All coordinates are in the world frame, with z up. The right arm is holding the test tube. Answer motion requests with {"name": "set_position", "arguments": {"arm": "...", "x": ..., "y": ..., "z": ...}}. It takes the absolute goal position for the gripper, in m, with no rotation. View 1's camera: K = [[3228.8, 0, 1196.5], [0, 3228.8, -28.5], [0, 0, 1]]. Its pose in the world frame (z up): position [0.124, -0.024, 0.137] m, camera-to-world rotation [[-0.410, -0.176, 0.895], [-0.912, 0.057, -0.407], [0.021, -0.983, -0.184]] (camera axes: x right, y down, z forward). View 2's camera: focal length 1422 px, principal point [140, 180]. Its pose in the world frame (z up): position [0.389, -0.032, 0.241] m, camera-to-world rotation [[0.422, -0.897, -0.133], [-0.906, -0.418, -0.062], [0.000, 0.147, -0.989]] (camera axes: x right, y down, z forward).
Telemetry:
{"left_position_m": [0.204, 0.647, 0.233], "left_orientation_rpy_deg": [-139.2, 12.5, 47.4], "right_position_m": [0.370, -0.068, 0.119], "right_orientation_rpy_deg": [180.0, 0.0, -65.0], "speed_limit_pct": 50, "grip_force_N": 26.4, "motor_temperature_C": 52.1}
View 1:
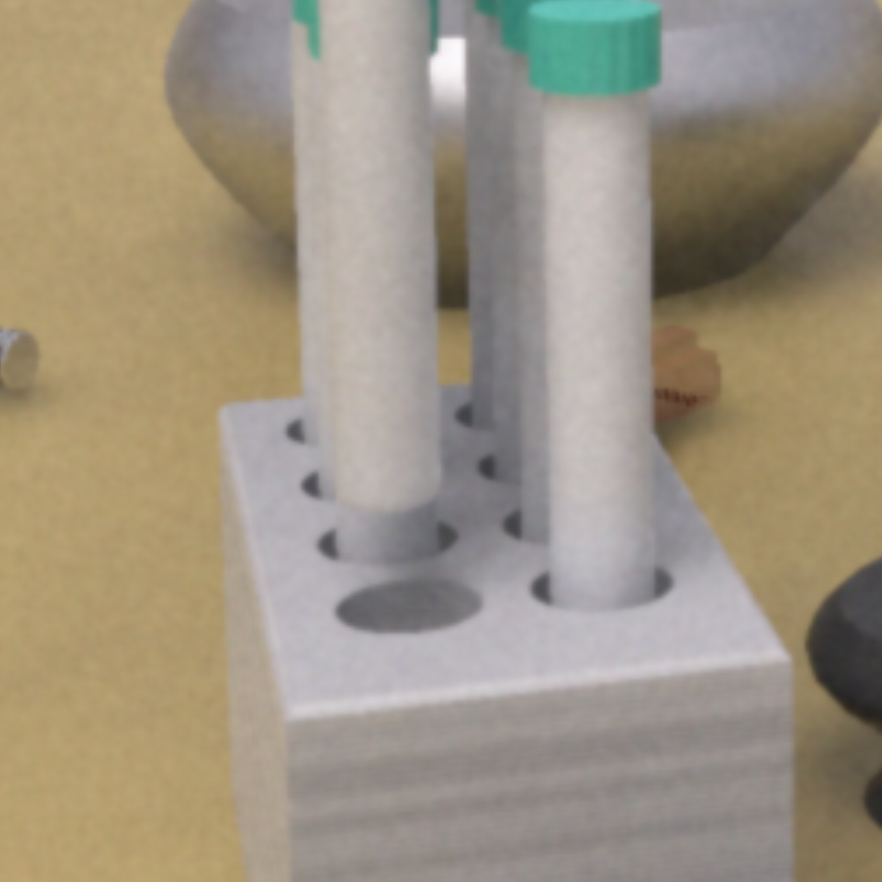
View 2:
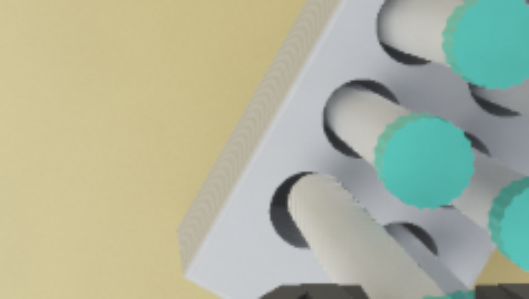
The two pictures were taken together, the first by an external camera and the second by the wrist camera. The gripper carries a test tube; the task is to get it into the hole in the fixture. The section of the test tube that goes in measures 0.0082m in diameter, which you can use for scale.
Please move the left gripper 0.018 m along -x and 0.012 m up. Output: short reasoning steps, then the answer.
Now at [0.204, 0.647, 0.233]
Move by [-0.018, 0.000, 0.012]
x: 0.204 - 0.018 = 0.186
y: 0.647 + 0.000 = 0.647
z: 0.233 + 0.012 = 0.245
Final answer: {"name": "set_position", "arguments": {"arm": "left", "x": 0.186, "y": 0.647, "z": 0.245}}
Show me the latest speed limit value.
50%
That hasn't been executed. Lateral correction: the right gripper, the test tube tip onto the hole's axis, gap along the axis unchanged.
{"name": "set_position", "arguments": {"arm": "right", "x": 0.367, "y": -0.069, "z": 0.119}}
